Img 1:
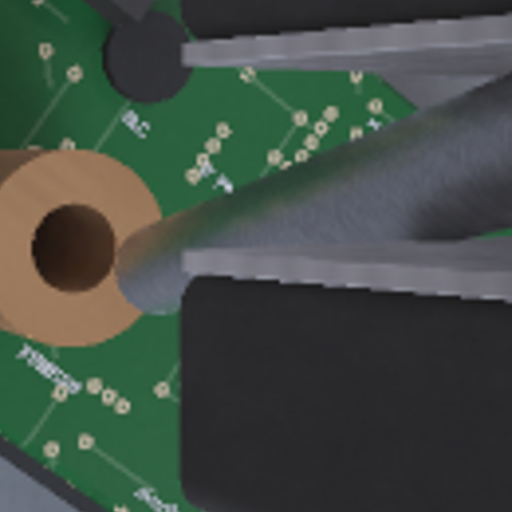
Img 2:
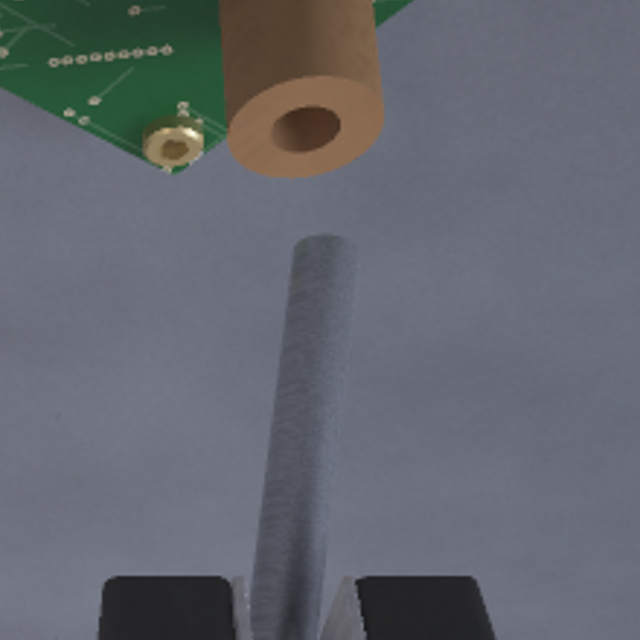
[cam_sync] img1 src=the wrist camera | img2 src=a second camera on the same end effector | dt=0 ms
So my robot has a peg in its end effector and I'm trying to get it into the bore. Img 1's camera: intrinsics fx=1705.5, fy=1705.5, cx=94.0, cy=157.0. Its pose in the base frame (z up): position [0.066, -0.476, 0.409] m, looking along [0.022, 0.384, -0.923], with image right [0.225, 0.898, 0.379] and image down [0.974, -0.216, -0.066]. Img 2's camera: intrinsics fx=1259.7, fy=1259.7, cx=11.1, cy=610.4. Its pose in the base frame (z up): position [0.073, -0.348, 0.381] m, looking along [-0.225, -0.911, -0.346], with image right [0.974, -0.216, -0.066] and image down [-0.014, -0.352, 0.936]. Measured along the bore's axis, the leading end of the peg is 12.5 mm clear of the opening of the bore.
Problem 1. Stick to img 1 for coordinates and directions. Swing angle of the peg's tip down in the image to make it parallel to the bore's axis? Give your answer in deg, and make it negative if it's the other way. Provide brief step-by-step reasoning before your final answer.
Tip at (157, 269)
30 mm back along its center line: (379, 196)
If it were straight, that would be at (421, 314)
The difference has a component of 109.7 px up in the image
At about 23.86 px/mm, that's 109.7 / 23.86 = 4.6 mm
Its back end leans asin(4.6 / 30) = 9° that way, so its tip points down in the image
Answer: -9

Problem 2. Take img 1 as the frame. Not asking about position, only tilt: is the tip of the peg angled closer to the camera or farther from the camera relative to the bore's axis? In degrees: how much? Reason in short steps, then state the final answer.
Tip at (157, 269)
30 mm back along its center line: (379, 196)
If it were straight, that would be at (421, 314)
The difference has a component of 53.6 px closer to the camera
At about 21.06 px/mm, that's 53.6 / 21.06 = 2.5 mm
Its back end leans asin(2.5 / 30) = 5° that way, so its tip points farther from the camera
Answer: 5 deg farther

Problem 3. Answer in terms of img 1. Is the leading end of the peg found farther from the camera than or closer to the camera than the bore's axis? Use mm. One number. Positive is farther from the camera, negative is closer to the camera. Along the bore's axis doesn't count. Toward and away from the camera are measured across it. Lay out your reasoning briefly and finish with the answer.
Img 1: tip at (157, 269), bore at (74, 248)
Img 2: tip at (326, 252), bore at (304, 130)
Let g be the gap along the axis, d the offset away from img 1's camera, and s the offset downward in img 1
s ≈ 0.5 mm
In img 1 it looks 5.0 mm out along the axis: 0.33 g + 0.95 d - 0.01 s = 5.0
In img 2 it looks 9.5 mm out along the axis: 0.8 g - 0.55 d + 0.26 s = 9.5
Solving: g = 12.4 mm, d = 1.0 mm
Answer: +1.0
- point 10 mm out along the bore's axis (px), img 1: (128, 256)
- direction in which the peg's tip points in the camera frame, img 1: [-0.27, 0.17, 0.95]
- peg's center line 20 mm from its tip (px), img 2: (298, 484)
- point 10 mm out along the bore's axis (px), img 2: (313, 232)
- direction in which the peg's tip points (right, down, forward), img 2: [0.17, -0.96, 0.24]
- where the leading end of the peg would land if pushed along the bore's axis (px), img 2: (315, 123)
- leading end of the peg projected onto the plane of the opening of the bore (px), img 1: (87, 258)

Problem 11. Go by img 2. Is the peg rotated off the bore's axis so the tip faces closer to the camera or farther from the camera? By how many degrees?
1 deg closer

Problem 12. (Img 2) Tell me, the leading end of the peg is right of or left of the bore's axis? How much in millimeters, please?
0.9 mm right

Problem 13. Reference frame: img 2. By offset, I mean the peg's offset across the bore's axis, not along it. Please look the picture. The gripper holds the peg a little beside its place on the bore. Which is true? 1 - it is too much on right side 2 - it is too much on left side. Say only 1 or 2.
1
